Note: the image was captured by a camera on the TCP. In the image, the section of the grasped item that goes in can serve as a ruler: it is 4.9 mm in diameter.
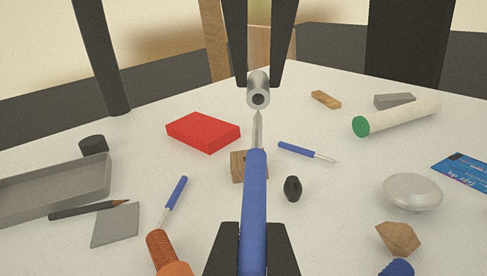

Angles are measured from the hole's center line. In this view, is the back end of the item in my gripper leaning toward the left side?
Yes
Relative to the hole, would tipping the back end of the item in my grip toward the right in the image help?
Yes
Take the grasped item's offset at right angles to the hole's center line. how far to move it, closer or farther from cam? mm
closer, 1.6 mm
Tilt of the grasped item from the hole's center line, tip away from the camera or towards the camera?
Towards
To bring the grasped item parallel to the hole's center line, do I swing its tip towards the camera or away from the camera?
Away
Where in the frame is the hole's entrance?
(258, 99)
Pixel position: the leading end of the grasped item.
(258, 110)
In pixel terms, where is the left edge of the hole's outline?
(251, 99)
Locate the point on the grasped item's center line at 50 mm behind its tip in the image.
(255, 181)
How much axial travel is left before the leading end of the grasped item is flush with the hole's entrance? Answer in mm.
9.5 mm
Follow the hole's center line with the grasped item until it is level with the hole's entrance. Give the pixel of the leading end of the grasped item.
(258, 101)
